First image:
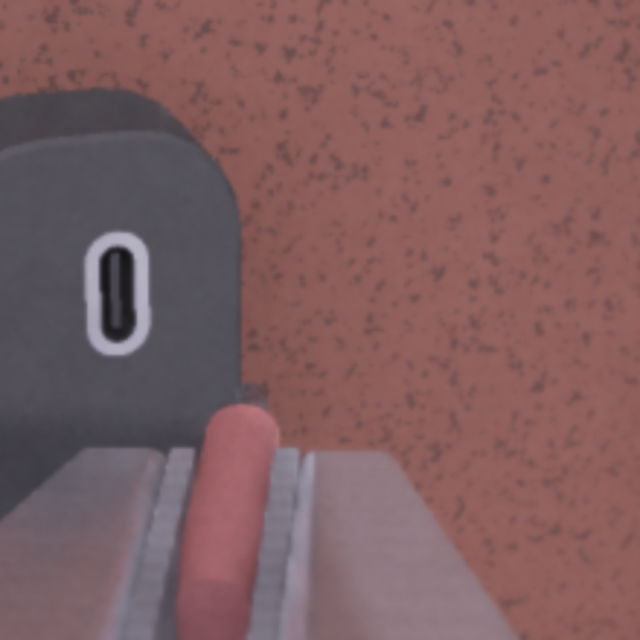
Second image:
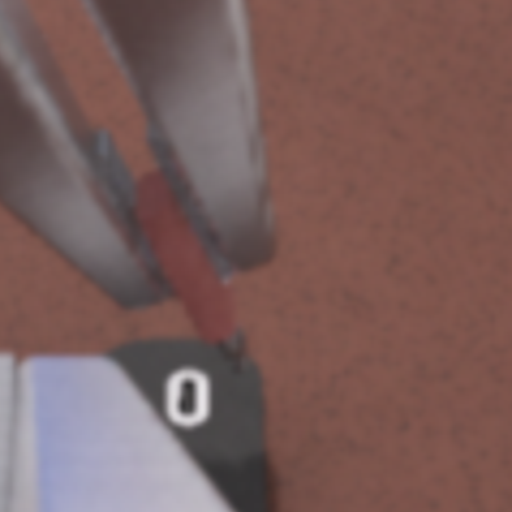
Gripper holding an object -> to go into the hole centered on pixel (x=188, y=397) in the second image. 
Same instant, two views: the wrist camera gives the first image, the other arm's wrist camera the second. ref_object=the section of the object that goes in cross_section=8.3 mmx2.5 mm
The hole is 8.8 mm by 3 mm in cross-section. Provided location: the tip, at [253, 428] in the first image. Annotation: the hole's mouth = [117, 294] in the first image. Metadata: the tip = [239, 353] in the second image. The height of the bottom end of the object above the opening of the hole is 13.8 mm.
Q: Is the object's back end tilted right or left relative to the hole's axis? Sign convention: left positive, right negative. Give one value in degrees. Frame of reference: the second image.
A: 23

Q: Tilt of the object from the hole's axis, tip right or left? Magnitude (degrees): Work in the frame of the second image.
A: right, 23°

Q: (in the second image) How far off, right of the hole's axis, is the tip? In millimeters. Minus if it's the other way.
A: 7.3

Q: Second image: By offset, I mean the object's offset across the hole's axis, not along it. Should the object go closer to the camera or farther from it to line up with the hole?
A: Farther

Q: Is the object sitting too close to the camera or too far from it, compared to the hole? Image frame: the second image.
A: Too close

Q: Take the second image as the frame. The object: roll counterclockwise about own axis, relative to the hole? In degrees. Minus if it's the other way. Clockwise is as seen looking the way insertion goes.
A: 2

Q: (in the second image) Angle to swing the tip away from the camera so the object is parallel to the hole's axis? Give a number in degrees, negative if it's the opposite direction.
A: 0

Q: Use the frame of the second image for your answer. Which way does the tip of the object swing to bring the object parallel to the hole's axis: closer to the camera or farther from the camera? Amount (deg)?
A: 0°
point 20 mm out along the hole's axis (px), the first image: [182, 402]
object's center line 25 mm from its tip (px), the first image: [222, 609]
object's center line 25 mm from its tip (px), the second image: [165, 216]
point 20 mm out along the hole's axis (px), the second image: [185, 288]
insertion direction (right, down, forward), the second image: [0.07, 0.83, 0.56]
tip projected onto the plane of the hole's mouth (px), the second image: [239, 428]
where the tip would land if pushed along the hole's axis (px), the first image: [203, 354]
